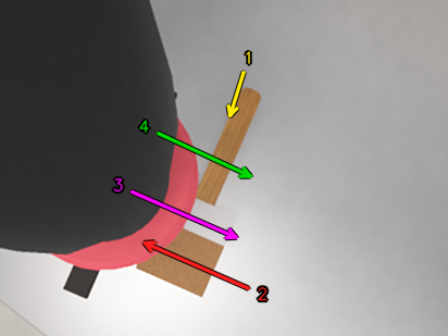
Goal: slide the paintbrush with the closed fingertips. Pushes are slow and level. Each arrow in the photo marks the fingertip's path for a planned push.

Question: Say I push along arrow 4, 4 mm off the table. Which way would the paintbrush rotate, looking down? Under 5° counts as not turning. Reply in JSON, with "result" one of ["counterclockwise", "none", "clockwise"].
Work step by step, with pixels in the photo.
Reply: The push goes from (158, 133) to (250, 176).
In the photo, it goes mostly right.
The center of mass is at (200, 209).
The push's line passes above the center of mass.
Pushing right, above the center of mass, turns it clockwise.
Answer: {"result": "clockwise"}
